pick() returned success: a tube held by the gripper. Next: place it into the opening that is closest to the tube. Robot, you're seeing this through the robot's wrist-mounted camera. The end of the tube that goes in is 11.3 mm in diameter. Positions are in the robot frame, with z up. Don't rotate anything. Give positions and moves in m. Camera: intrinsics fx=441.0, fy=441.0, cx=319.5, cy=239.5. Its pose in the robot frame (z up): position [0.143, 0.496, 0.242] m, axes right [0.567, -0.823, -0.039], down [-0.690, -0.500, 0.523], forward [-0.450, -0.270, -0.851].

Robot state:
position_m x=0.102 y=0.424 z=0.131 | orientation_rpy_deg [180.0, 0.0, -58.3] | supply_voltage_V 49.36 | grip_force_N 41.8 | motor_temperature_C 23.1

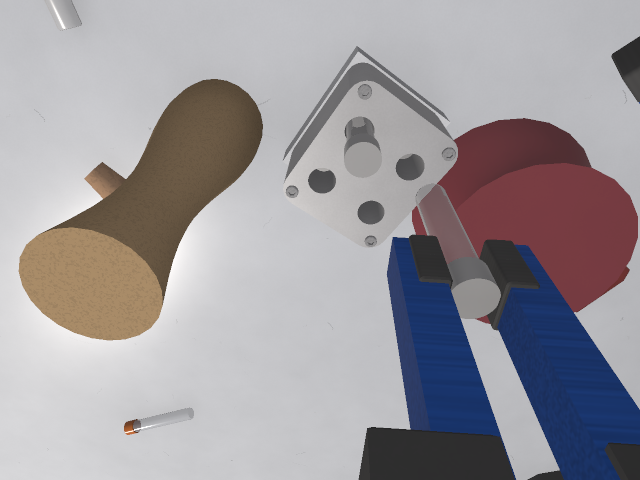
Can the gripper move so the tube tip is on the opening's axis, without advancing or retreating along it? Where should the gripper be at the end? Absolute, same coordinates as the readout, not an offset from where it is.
x=0.099 y=0.425 z=0.131
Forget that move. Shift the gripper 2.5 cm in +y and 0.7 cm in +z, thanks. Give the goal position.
x=0.102 y=0.449 z=0.138
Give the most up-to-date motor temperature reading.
23.1 C
